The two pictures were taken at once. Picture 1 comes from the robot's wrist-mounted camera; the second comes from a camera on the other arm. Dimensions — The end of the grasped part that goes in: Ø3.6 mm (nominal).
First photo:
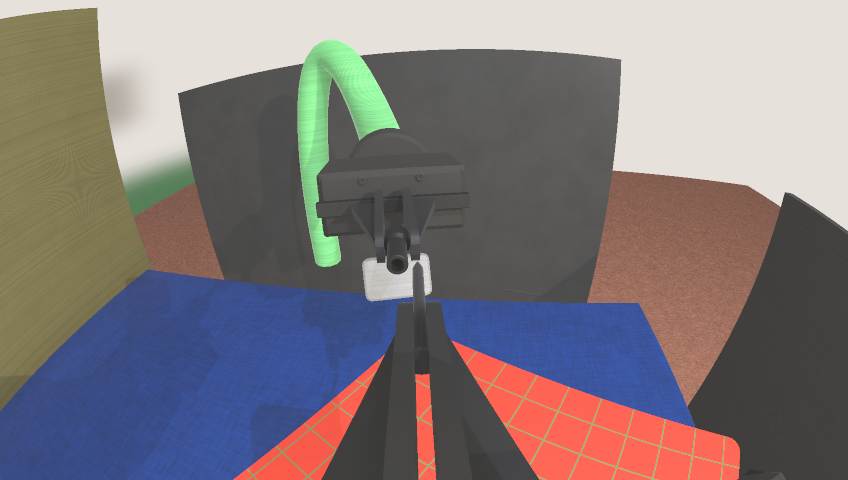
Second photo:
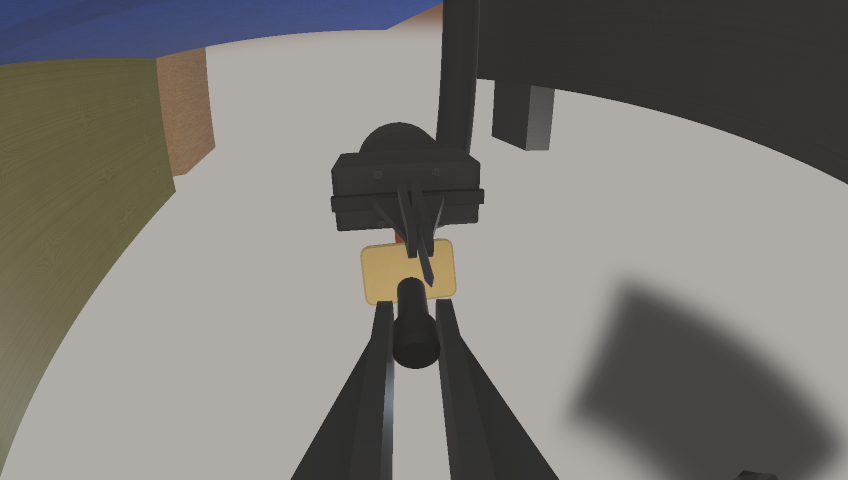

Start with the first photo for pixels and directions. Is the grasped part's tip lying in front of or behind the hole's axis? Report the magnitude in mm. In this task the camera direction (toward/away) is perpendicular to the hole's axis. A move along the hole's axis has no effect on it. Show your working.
Tip at (417, 261), hole at (397, 265)
Gap along the axis ≈ 11.2 mm
Pushed straight in, it lands at (415, 248)
Its miss has a component of 15.2 px toward the viewer
Scale that way ≈ 2.37 px/mm
Offset = 15.2 / 2.37 = 6.4 mm
Final answer: in front, 6.4 mm

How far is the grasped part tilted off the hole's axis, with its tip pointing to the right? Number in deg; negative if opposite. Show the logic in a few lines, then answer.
Tip at (417, 261)
50 mm back along its center line: (421, 361)
If it were straight, that would be at (431, 359)
The difference has a component of 9.6 px to the left
At about 4.43 px/mm, that's 9.6 / 4.43 = 2.2 mm
Its back end leans asin(2.2 / 50) = 3° that way, so its tip points to the right
Final answer: 3

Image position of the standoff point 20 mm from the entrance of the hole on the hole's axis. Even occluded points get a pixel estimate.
(398, 292)

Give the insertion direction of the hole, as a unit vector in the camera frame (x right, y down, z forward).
[-0.08, -0.39, 0.92]

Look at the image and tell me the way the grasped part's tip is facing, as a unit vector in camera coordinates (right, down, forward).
[-0.04, -0.40, 0.92]

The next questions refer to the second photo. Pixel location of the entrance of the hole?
(411, 288)

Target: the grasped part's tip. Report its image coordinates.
(431, 286)

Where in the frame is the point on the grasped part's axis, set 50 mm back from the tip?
(416, 230)

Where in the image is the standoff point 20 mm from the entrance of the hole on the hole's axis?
(408, 259)

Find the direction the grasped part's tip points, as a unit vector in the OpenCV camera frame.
[0.12, 0.40, -0.91]

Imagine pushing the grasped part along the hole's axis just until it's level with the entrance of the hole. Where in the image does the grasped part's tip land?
(434, 305)

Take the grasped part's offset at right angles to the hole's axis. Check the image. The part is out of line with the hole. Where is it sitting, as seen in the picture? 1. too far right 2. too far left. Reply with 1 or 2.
1
